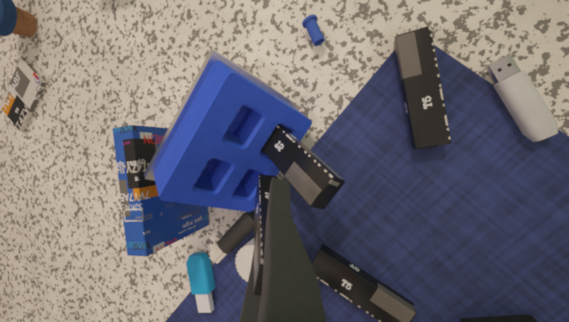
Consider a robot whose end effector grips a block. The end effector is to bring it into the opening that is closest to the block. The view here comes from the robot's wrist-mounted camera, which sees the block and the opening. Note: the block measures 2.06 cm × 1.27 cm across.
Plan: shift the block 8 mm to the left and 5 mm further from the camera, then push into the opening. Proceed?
Not yet. Swing the block's tail end 14.5 degrees to the right and 25.8 degrees further from the camera, pivoting on its tip. Turn it 22.4 degrees clockwise, as seen from its tail end. Then make that move, and push it straight in.
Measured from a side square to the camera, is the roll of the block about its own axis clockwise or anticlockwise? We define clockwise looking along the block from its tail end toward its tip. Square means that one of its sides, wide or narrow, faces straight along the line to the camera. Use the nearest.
Clockwise
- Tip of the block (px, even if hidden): (266, 188)
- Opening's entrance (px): (249, 185)
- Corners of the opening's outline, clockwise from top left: (250, 170), (266, 174), (249, 199), (232, 196)
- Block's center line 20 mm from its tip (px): (267, 204)
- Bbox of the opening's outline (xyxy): [232, 170, 266, 199]
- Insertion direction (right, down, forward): [-0.51, -0.54, 0.67]
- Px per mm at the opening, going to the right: 1.4
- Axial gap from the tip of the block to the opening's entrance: 15 mm
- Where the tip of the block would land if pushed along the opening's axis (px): (256, 175)
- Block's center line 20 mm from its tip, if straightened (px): (280, 208)
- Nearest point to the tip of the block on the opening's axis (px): (259, 199)
